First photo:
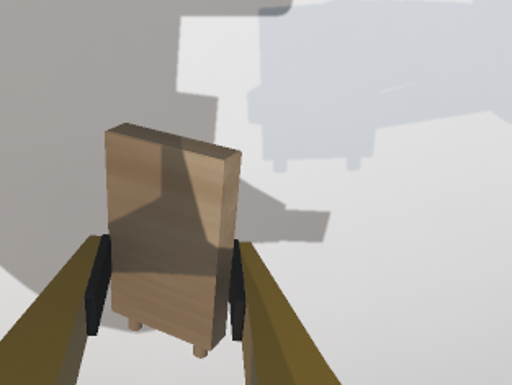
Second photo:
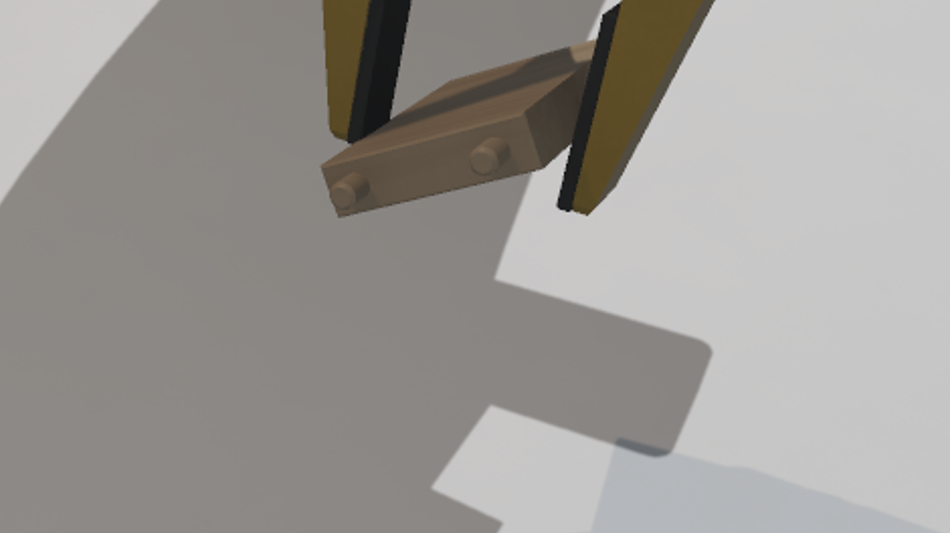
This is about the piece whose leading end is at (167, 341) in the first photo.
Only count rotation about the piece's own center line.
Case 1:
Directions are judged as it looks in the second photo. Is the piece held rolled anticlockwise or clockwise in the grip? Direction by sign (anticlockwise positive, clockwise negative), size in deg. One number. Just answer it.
31
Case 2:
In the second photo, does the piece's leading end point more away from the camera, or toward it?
Toward
